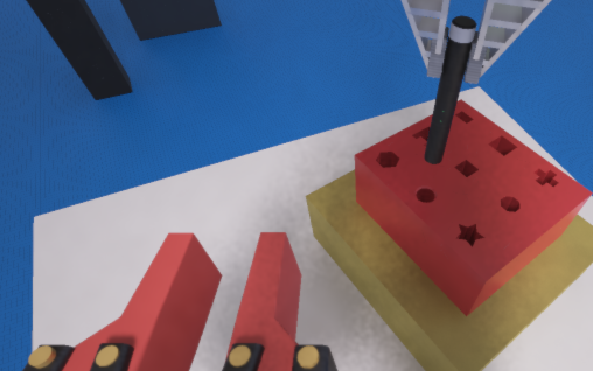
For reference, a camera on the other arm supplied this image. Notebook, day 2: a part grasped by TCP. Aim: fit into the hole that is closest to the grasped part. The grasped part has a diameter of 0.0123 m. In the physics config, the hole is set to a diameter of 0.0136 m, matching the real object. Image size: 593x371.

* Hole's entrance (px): (425, 194)
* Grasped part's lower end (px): (432, 158)
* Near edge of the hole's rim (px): (424, 201)
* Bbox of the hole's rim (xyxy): [416, 187, 435, 201]
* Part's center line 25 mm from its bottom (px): (439, 129)
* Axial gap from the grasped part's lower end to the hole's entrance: 30.1 mm
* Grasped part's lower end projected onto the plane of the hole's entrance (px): (427, 188)

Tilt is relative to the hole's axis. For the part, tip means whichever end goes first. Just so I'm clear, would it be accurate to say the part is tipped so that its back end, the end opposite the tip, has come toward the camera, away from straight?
No

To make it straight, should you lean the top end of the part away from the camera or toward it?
toward

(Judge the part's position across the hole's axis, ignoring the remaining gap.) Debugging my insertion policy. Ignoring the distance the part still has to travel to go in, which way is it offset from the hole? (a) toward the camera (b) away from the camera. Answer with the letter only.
b

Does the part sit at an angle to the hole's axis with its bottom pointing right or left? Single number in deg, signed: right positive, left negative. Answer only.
-1
